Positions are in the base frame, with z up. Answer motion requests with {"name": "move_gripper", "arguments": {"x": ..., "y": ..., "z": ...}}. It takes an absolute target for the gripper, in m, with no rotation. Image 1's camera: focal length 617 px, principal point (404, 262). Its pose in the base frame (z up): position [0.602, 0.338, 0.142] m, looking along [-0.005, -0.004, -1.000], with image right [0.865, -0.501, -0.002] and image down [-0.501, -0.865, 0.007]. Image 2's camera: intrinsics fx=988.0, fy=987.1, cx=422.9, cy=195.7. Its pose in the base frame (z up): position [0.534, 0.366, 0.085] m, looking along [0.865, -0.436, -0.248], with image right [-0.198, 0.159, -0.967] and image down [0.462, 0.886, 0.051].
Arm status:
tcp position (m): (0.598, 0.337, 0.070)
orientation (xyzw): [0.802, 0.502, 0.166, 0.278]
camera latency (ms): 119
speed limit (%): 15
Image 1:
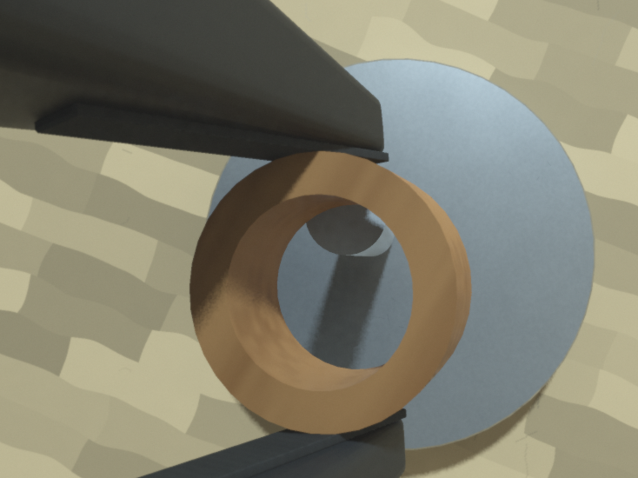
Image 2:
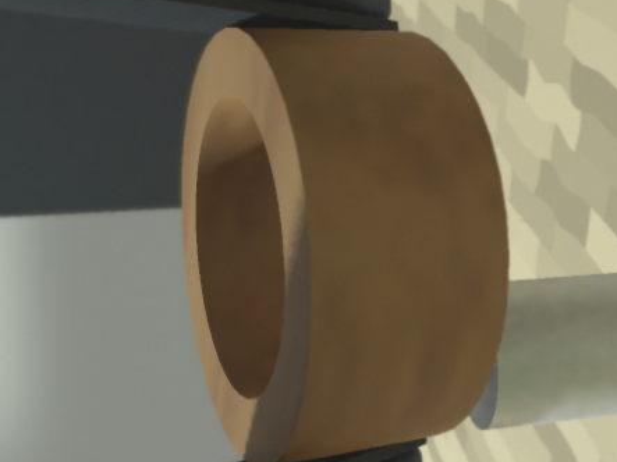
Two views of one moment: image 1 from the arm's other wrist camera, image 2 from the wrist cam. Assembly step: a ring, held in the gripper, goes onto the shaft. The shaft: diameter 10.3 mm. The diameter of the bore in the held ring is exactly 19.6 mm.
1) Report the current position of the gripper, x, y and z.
(0.598, 0.337, 0.070)

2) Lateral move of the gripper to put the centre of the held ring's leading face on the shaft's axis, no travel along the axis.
{"name": "move_gripper", "arguments": {"x": 0.601, "y": 0.345, "z": 0.070}}
